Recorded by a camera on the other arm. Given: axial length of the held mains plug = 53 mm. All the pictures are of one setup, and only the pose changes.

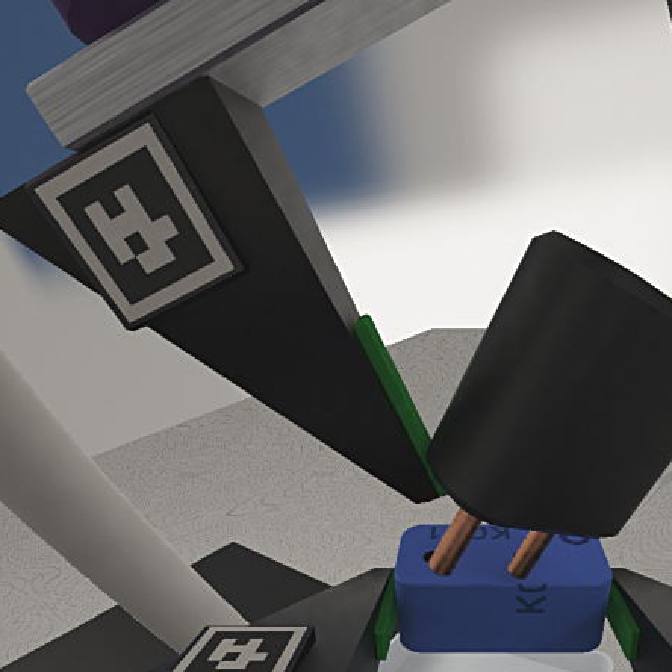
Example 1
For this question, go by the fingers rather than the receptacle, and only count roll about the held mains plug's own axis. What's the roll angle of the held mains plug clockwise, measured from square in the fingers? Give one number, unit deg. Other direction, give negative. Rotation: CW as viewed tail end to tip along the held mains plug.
-27.9
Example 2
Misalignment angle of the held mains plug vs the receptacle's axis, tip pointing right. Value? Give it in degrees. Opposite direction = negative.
-27.0
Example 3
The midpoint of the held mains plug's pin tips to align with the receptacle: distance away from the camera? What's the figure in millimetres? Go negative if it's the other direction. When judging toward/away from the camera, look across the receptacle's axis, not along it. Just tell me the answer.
+13
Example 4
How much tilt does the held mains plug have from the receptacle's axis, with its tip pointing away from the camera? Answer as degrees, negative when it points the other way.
-1.9

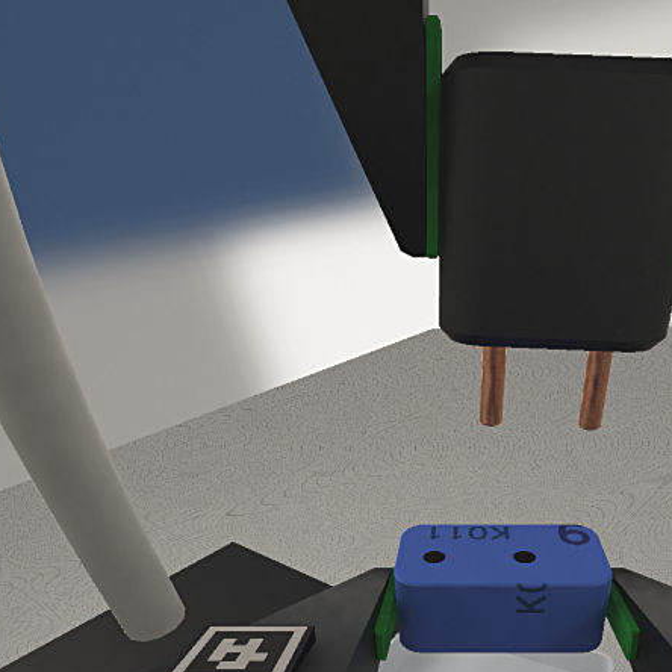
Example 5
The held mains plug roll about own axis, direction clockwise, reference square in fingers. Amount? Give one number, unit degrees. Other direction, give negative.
+1.6
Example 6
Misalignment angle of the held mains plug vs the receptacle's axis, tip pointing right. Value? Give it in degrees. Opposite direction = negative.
-1.9
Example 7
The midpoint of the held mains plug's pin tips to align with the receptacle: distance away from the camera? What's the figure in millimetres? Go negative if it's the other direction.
-6
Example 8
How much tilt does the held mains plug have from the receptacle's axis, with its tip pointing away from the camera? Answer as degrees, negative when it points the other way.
-0.2
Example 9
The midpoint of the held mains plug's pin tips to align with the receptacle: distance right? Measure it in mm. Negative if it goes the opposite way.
-11

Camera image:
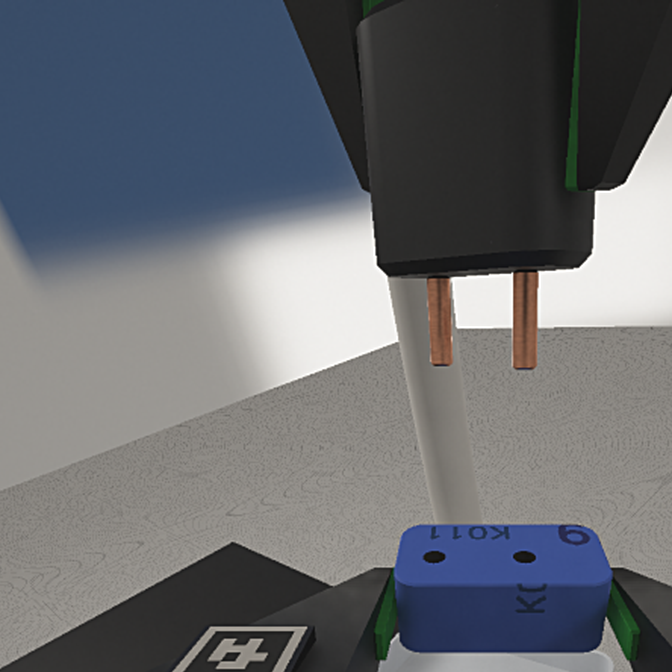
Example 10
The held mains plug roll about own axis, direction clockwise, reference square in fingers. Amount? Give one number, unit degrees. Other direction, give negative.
-6.8
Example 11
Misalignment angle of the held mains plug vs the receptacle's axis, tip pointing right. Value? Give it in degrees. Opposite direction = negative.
+2.0
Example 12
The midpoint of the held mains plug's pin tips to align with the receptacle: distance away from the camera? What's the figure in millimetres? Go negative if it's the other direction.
-8
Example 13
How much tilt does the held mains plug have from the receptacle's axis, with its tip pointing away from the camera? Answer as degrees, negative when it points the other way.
-7.9
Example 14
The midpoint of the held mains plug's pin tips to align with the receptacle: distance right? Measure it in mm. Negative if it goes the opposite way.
0

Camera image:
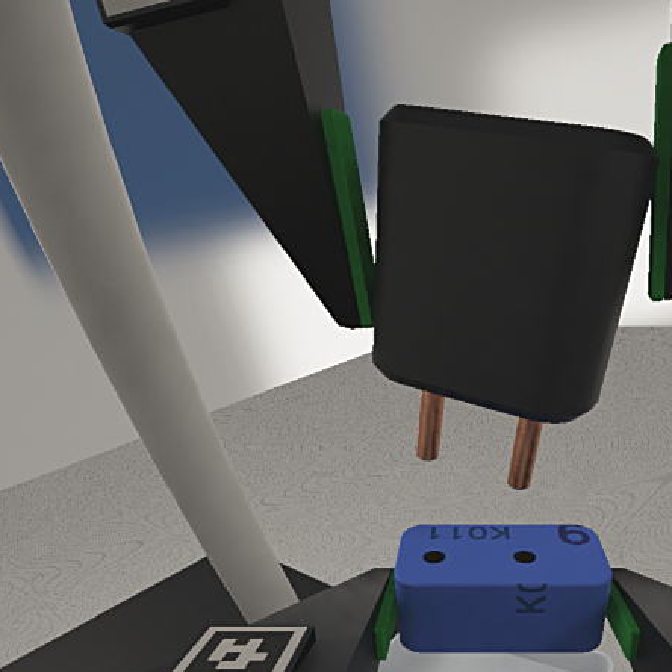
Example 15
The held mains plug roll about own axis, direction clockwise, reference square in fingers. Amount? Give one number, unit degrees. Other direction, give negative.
+13.1
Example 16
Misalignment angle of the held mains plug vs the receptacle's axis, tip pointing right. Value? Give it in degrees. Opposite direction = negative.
-7.1
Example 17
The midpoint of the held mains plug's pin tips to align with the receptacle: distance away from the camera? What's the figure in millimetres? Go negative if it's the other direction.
+1
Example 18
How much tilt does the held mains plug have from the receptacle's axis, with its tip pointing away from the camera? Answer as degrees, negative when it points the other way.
+2.1
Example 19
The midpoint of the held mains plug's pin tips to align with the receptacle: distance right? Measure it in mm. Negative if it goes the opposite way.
+2

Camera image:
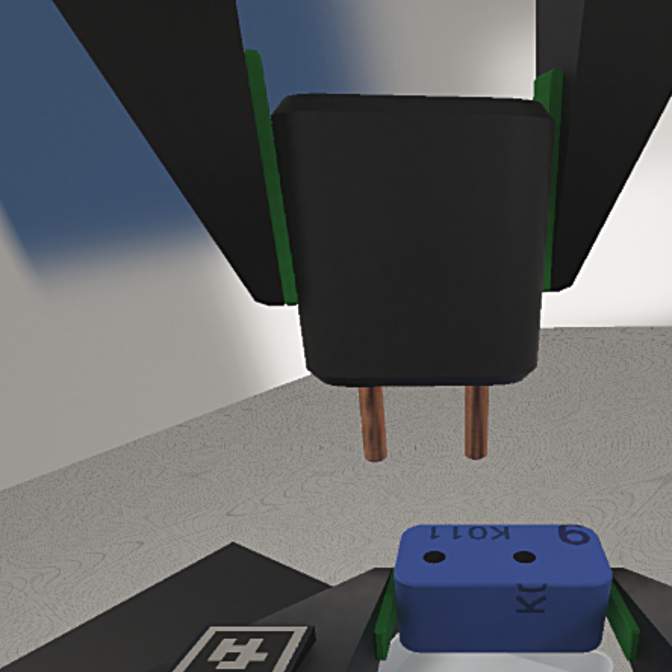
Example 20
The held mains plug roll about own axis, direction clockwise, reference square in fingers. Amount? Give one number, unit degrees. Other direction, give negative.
+14.1
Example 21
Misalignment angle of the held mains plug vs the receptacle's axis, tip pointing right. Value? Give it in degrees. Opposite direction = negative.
-0.5
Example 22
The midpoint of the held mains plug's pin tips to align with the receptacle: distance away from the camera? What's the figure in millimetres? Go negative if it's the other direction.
-1
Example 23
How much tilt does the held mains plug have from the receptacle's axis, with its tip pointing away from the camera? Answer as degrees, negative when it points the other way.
+0.3
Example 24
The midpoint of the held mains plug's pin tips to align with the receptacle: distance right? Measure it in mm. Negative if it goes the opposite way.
+10

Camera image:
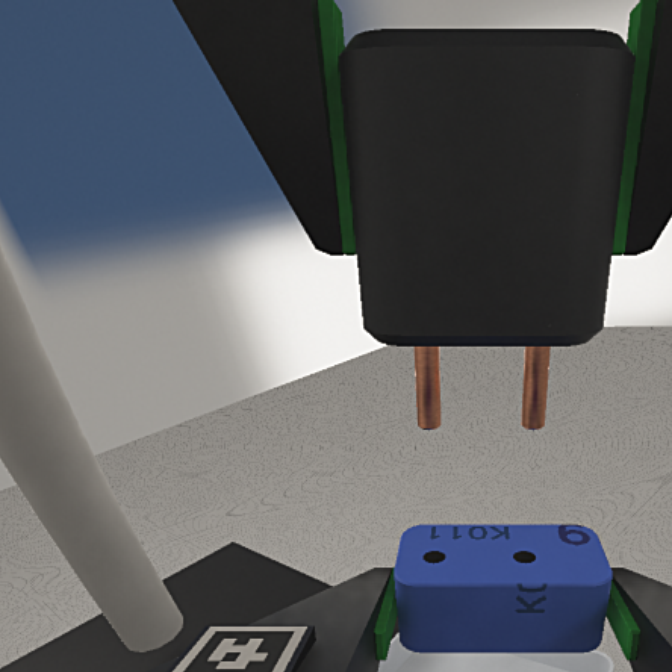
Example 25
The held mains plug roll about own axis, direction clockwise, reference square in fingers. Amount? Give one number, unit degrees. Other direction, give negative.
0.0
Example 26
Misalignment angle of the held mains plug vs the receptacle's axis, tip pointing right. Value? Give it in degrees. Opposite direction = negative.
0.0
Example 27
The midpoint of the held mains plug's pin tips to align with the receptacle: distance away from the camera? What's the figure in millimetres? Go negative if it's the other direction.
0
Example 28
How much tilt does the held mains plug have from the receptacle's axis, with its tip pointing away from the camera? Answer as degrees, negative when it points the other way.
0.0
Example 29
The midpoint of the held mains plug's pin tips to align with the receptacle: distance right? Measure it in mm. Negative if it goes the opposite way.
0

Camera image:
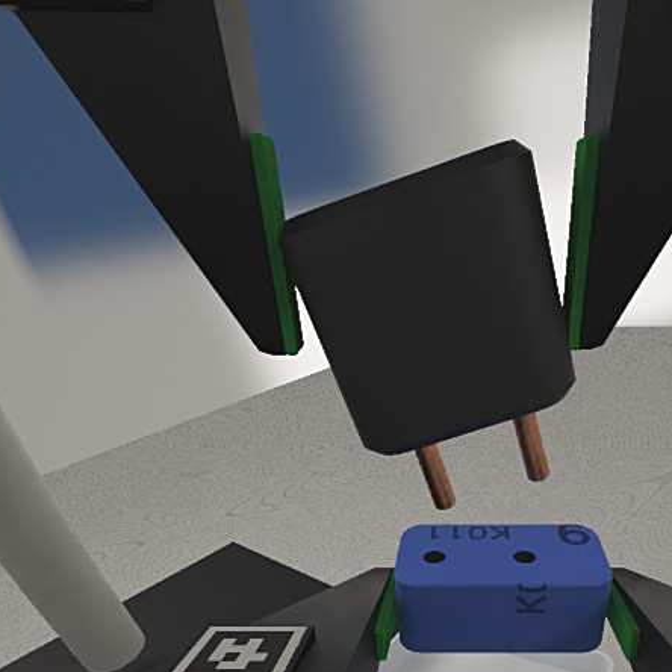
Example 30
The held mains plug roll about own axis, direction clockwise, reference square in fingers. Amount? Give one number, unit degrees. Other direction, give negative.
+0.1
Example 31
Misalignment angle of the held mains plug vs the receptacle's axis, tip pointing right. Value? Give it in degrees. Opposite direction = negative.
+16.6
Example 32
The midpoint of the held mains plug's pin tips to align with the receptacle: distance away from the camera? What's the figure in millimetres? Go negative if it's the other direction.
0
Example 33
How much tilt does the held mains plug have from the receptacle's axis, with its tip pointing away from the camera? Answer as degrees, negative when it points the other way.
+1.3
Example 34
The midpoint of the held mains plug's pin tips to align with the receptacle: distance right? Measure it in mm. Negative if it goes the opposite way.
-2

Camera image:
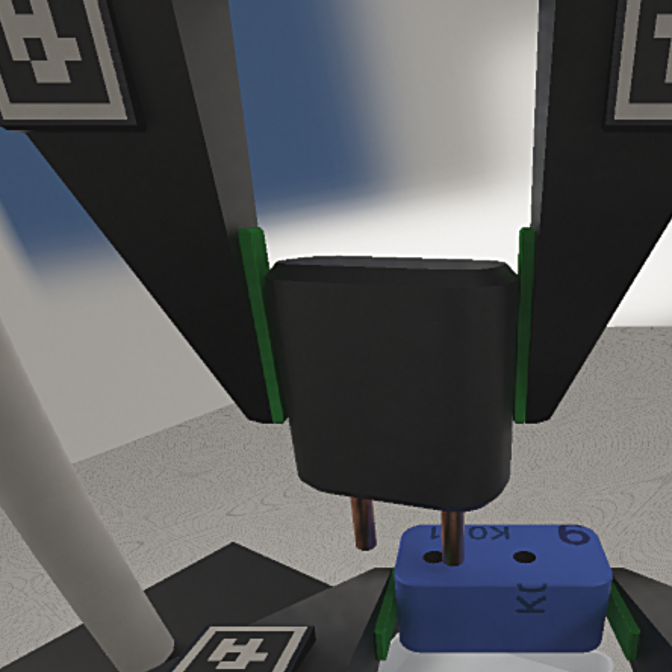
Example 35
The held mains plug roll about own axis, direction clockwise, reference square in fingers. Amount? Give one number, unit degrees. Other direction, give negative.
+17.6
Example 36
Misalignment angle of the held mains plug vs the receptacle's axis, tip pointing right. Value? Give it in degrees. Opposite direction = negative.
-0.2
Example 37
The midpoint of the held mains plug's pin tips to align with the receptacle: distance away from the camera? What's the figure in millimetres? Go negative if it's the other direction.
+2
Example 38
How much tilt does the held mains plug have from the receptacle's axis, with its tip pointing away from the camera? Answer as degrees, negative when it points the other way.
+0.1
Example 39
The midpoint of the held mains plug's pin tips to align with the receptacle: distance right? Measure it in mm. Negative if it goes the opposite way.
+15
